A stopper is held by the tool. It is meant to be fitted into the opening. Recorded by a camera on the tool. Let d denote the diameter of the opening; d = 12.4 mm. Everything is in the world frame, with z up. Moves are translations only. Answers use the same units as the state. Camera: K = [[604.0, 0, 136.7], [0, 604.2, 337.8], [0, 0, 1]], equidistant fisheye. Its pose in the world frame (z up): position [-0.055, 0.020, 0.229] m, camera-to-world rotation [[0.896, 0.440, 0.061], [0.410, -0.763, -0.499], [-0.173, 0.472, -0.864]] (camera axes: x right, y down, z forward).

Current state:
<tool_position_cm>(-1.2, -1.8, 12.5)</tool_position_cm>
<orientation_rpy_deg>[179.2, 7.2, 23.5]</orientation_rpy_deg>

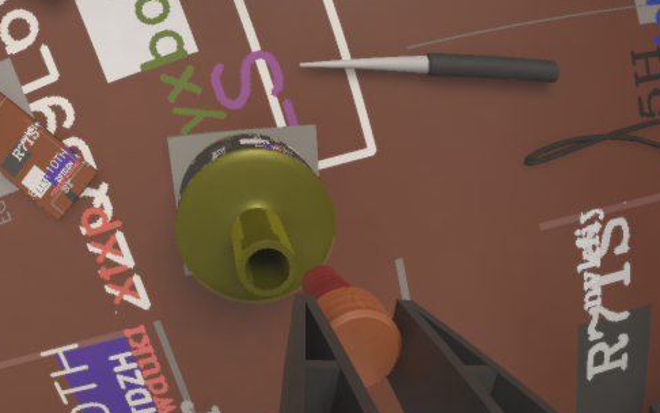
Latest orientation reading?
[179.2, 7.2, 23.5]
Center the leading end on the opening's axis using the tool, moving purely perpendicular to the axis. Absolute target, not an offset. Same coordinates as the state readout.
(-1.7, -2.9, 12.6)
